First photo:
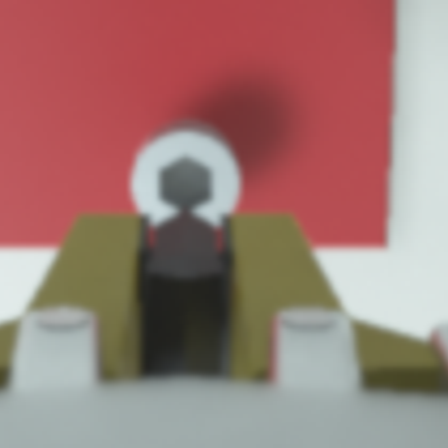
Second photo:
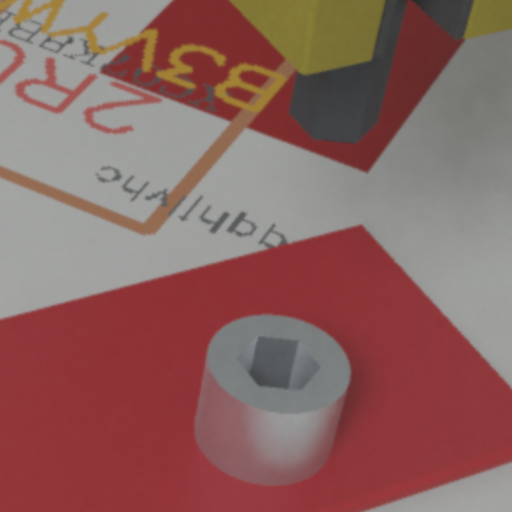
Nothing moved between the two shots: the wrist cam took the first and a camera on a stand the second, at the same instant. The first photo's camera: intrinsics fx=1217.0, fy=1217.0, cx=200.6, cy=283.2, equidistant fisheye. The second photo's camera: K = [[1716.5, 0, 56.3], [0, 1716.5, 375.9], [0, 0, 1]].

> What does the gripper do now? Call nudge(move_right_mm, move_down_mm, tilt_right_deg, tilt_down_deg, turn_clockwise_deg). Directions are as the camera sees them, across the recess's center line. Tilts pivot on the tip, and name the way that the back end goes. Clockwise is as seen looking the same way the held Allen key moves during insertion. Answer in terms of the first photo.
nudge(0.1, 0.0, 0, 0, 0)
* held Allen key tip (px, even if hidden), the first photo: [185, 240]
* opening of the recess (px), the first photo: [185, 184]
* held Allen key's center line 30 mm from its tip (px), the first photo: [185, 306]
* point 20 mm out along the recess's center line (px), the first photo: [185, 212]
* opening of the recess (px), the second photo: [278, 362]
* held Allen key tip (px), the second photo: [332, 122]
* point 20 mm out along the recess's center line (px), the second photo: [306, 238]
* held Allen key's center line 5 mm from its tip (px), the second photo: [340, 84]
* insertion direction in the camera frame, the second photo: [-0.07, 0.72, 0.69]
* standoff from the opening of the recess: 36 mm
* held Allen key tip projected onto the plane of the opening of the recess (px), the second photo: [278, 363]
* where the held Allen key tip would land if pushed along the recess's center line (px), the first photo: [185, 184]
